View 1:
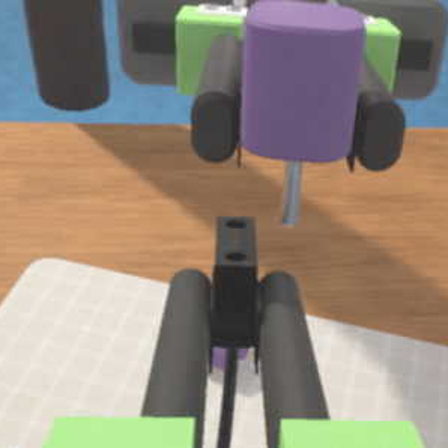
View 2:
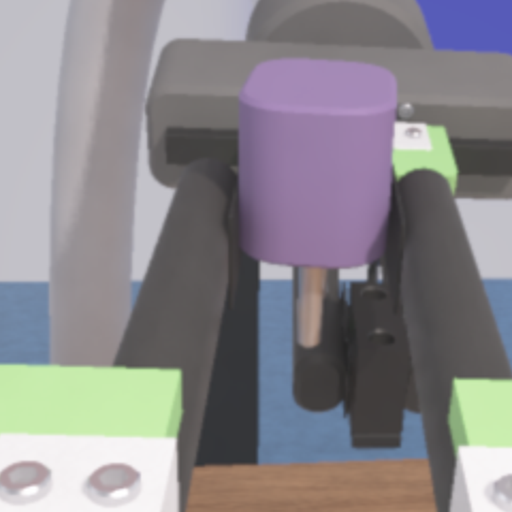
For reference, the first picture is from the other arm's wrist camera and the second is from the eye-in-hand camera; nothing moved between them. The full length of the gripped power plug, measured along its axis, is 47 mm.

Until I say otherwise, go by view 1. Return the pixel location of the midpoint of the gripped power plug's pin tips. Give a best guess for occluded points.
[289, 208]
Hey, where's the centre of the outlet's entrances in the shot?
[236, 239]
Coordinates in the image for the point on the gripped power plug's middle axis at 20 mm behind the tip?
[296, 133]
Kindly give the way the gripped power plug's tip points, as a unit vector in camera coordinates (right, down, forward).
[-0.07, 0.81, 0.59]
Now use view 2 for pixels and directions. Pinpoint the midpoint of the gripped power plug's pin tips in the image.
[312, 318]
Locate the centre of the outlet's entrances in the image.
[378, 314]
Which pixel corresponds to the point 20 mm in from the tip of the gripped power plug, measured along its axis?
[315, 223]
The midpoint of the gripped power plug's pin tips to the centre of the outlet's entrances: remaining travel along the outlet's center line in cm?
0.45 cm
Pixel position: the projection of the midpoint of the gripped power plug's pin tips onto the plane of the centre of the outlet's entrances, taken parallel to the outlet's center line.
[311, 338]
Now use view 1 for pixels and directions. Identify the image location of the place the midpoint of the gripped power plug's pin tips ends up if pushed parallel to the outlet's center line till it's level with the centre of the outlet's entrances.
[288, 224]
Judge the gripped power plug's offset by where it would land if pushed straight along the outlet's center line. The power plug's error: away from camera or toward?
Away from the camera.
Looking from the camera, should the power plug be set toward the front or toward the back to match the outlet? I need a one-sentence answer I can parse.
It should be set toward the front.
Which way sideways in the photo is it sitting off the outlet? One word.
right
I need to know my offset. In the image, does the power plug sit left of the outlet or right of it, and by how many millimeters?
Right of it, 13.5 mm
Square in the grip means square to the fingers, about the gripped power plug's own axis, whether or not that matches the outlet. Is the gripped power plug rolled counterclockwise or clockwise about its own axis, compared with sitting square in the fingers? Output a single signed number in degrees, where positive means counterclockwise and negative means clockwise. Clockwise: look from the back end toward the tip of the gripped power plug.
-4.0
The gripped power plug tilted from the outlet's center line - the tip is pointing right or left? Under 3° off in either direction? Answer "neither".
neither
